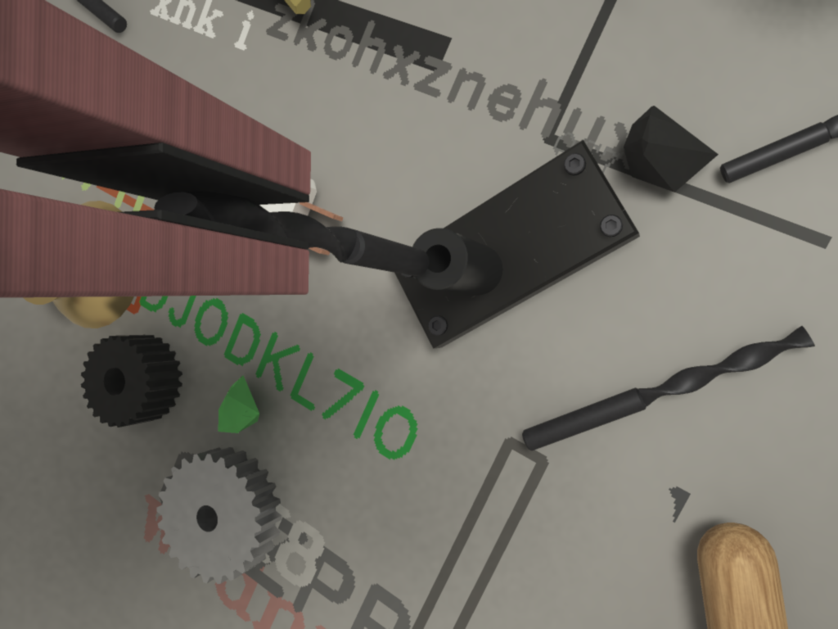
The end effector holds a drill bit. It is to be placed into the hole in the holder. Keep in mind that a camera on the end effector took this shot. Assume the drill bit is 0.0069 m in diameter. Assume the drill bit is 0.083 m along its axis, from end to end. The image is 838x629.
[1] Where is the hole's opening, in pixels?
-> (437, 258)
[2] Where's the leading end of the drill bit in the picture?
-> (417, 262)
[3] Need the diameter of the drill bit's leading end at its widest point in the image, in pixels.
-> 22 px
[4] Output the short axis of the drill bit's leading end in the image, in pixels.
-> 20 px
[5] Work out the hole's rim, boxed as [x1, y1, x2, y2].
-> [424, 244, 450, 272]
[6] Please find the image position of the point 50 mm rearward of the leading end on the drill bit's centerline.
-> (313, 237)
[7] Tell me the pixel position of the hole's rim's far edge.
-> (424, 255)
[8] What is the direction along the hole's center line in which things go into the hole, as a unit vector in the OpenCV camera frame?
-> [0.36, 0.01, 0.93]
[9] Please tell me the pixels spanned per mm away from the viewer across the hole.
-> 3.7
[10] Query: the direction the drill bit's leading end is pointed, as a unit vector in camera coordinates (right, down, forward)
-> [0.36, 0.01, 0.93]
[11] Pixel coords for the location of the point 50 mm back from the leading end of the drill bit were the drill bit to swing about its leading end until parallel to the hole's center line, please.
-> (313, 237)
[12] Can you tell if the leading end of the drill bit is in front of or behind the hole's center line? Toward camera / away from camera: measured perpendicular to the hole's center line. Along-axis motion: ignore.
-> Behind
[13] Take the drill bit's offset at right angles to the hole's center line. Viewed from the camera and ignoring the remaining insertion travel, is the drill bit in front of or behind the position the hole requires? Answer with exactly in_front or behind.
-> behind
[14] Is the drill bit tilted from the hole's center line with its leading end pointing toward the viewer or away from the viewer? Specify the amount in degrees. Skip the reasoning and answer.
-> 0°
